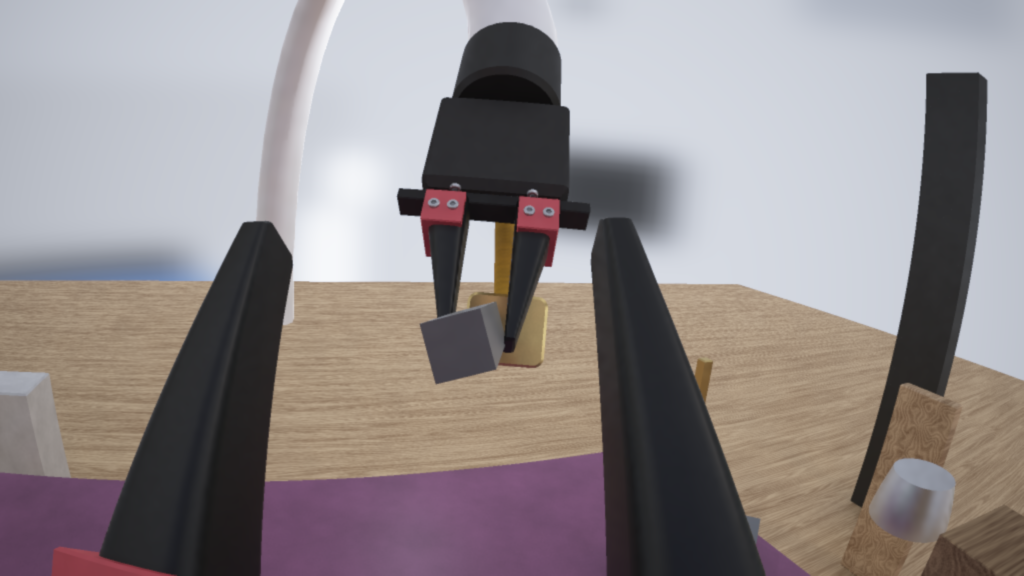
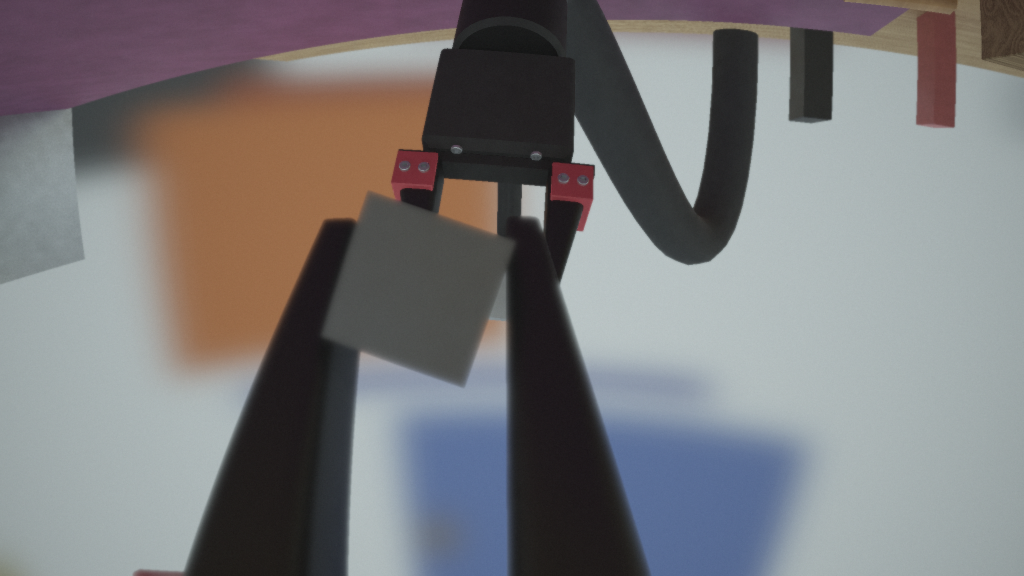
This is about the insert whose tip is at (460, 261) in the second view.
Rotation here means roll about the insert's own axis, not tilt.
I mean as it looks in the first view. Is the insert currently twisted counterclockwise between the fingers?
Yes
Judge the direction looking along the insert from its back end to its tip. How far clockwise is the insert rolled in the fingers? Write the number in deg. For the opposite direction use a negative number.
19
